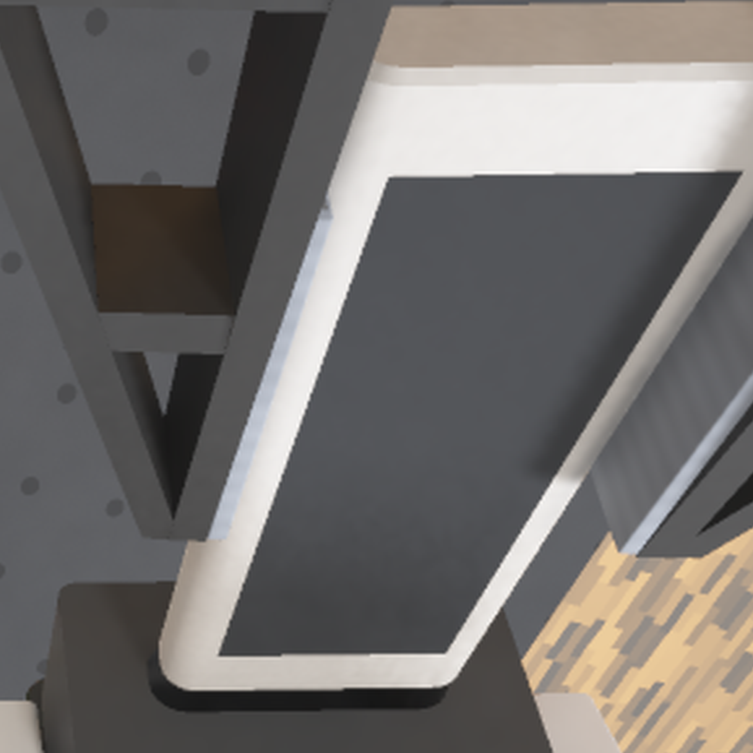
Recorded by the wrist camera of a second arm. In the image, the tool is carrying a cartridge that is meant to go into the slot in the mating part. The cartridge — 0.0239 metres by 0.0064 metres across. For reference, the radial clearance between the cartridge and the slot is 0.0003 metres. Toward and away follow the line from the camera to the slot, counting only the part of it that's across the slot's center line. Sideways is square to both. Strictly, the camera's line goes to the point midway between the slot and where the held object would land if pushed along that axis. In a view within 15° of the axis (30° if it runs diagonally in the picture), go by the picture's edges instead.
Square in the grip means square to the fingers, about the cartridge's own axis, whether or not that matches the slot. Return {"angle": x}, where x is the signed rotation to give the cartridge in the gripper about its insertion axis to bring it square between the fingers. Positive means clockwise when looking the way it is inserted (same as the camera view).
{"angle": 4}

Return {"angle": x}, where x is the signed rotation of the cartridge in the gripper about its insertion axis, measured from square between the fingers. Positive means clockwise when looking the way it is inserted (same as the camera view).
{"angle": -4}

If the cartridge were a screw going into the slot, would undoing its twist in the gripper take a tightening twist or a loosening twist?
It would take a tightening twist of 4 degrees.
